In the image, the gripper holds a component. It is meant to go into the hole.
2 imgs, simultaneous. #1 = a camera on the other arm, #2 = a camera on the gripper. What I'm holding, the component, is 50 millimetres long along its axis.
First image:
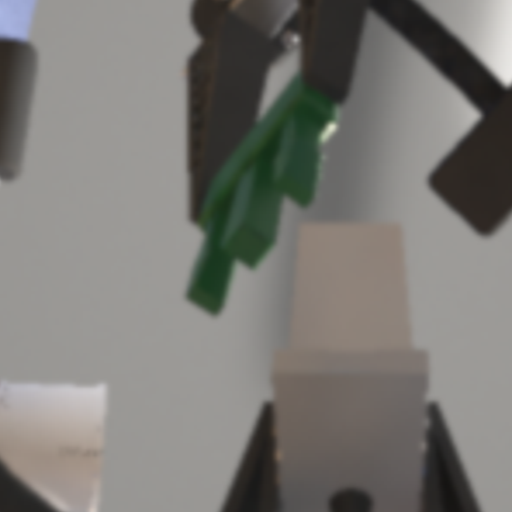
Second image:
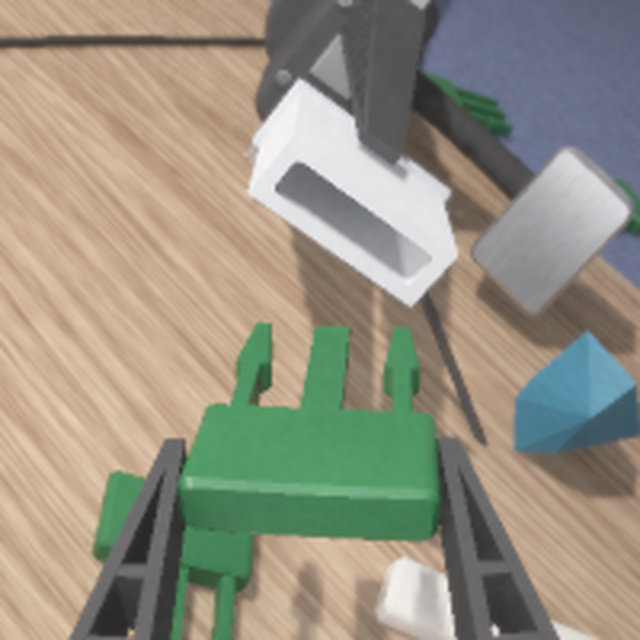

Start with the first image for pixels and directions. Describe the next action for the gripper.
Swing the component's back end 4 deg toward the camera, pivoting on its leading end. Roll it 38 deg clockwise, as seen from its back end. Shift the component 17.3 mm right and 5.9 mm away from the camera. Then push it straight in.
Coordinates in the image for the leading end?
(247, 248)
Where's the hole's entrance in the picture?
(350, 335)
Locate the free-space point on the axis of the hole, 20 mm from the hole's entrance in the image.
(350, 264)
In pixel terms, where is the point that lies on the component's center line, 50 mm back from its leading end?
(273, 138)
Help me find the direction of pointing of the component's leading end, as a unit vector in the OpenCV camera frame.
[-0.01, 0.41, -0.91]
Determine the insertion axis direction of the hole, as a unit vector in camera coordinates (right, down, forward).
[0.00, 0.48, -0.88]
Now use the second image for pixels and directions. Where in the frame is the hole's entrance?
(355, 224)
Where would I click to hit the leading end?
(332, 340)
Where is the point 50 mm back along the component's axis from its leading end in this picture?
(306, 515)
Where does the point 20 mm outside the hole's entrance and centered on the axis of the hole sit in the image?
(356, 272)
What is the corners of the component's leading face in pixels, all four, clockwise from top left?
(255, 322), (410, 327), (409, 358), (256, 352)
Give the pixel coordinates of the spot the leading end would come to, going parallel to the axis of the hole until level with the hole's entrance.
(333, 306)
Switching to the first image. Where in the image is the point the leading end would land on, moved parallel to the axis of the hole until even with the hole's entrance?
(239, 294)
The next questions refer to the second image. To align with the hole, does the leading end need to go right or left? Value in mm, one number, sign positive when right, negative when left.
4.4
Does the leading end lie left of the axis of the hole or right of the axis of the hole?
left
